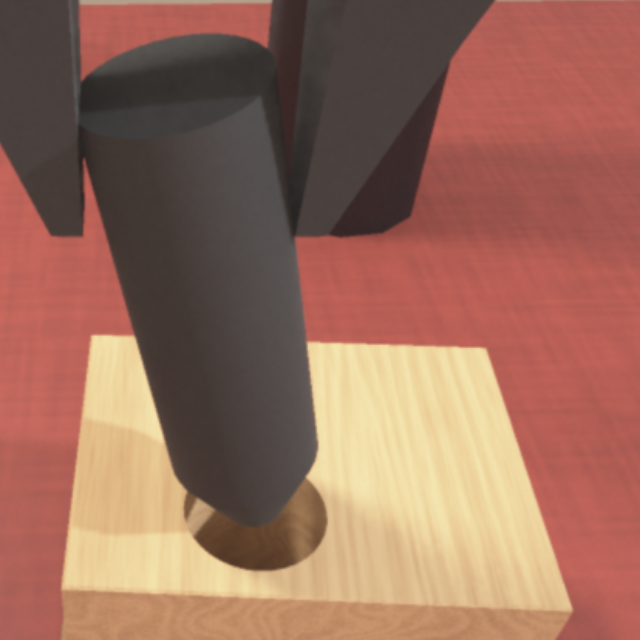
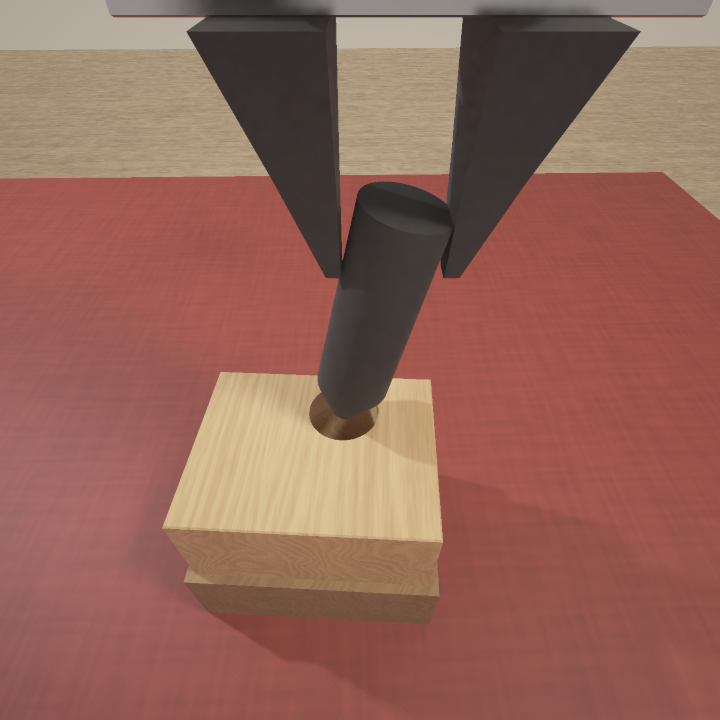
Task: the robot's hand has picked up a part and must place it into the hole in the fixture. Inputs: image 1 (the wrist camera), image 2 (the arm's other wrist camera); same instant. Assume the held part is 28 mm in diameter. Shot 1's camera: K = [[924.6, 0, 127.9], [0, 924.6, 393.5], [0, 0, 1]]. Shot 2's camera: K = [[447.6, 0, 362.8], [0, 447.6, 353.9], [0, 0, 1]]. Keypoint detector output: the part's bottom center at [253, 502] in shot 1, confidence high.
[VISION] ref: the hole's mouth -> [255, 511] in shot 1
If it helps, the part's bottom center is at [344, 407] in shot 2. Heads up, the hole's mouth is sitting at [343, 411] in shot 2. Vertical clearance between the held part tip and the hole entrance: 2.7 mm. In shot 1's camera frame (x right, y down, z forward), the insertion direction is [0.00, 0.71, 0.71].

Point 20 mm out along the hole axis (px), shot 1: [265, 445]
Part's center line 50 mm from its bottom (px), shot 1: [216, 316]
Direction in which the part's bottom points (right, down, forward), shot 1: [0.21, 0.70, 0.69]
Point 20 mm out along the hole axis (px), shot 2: [342, 379]
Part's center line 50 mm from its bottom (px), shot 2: [372, 318]
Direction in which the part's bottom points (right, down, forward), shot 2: [-0.21, 0.69, 0.70]
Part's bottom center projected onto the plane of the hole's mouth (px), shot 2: [345, 411]
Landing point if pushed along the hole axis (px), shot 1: [252, 510]
